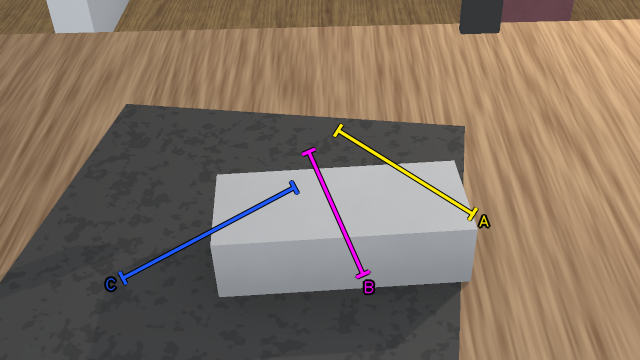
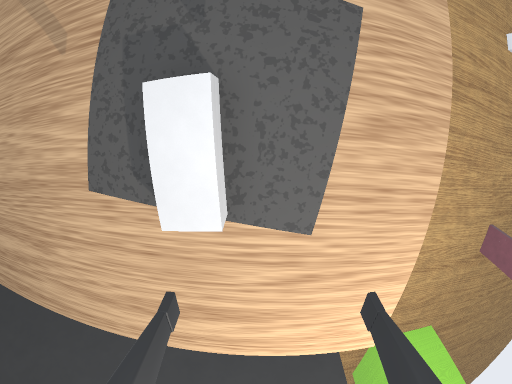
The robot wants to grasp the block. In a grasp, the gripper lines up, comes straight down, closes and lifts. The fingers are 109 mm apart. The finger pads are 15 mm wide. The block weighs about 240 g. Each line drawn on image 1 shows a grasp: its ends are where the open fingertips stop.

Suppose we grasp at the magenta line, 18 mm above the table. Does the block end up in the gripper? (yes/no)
yes
